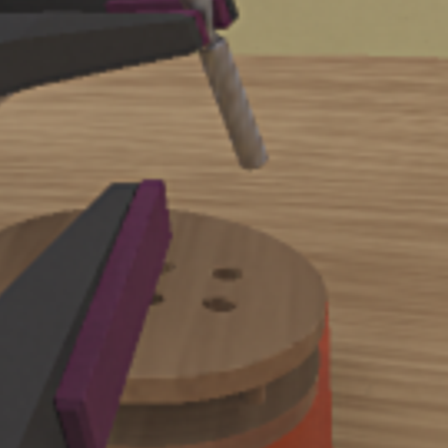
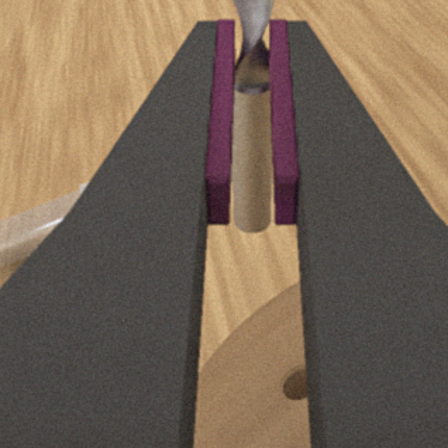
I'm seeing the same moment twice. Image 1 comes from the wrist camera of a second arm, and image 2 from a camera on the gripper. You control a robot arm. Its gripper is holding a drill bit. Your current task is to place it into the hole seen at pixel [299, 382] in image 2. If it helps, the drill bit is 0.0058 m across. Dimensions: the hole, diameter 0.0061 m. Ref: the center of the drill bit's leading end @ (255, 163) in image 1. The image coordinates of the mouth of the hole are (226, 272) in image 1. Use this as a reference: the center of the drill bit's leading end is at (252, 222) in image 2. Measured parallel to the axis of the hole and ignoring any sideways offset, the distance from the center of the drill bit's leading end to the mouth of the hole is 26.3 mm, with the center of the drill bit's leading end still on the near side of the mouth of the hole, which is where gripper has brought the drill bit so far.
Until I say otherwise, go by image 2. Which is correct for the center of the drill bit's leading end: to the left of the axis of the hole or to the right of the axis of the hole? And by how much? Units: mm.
Right, 3.7 mm
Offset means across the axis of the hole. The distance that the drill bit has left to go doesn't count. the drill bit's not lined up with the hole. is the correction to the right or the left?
to the left
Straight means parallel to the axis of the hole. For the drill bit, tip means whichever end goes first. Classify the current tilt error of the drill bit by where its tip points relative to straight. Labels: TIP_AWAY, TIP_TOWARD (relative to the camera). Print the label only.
TIP_AWAY
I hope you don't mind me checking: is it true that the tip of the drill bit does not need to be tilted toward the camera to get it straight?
No
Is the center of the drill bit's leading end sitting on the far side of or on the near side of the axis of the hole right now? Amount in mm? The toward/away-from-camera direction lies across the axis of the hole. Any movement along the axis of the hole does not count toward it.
Far side, 5.4 mm
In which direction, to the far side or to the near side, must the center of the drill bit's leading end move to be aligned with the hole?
Near side
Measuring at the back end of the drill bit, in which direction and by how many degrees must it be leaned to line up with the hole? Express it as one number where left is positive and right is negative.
+17°
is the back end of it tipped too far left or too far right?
right
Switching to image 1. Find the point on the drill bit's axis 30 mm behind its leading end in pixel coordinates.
(204, 25)
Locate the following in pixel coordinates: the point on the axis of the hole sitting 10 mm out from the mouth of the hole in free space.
(229, 228)
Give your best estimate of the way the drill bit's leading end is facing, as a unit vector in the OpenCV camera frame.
[0.24, 0.79, 0.57]
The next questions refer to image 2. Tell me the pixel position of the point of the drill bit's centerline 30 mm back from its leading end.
(252, 57)
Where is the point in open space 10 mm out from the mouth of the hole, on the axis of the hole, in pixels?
(277, 334)
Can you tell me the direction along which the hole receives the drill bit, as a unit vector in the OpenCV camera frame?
[0.37, 0.87, 0.32]
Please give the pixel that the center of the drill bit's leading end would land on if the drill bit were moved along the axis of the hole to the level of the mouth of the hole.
(310, 349)
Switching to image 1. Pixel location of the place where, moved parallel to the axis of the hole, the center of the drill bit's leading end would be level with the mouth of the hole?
(243, 285)
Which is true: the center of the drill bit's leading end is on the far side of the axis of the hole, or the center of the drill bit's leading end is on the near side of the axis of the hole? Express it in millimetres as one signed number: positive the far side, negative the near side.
-5.3
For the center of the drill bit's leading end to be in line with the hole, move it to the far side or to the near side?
Far side
